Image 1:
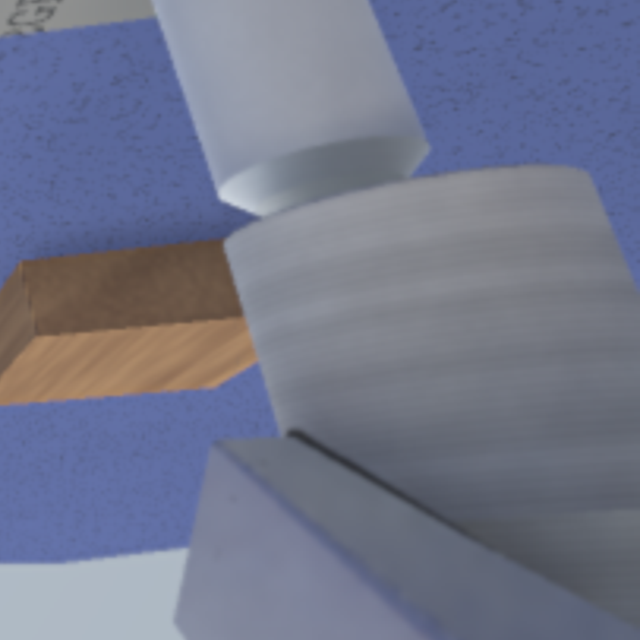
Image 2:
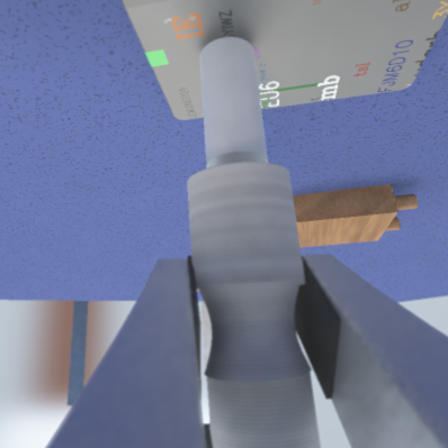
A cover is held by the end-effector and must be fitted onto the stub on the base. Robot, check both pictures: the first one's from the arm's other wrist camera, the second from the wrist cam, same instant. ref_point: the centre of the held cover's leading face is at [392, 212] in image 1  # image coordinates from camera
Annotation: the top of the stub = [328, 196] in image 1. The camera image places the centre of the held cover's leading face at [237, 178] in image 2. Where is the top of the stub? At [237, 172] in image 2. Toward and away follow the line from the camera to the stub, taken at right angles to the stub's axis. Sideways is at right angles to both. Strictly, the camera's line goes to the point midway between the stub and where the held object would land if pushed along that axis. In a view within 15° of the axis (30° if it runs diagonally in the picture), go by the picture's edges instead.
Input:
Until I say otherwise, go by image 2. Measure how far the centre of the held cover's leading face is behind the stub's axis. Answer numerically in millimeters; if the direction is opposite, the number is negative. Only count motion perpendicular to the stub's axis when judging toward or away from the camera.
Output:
-6.1

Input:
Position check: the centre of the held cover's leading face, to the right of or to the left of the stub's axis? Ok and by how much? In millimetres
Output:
0.2 mm left

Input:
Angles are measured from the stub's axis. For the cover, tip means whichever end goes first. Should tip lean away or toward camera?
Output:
away

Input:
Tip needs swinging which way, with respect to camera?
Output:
Away from the camera.
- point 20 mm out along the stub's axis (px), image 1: [425, 450]
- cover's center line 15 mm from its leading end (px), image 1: [465, 418]
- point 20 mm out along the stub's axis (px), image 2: [246, 263]
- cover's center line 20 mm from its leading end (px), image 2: [247, 278]
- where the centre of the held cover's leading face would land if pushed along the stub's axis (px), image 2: [235, 161]
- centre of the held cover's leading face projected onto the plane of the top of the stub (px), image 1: [373, 165]
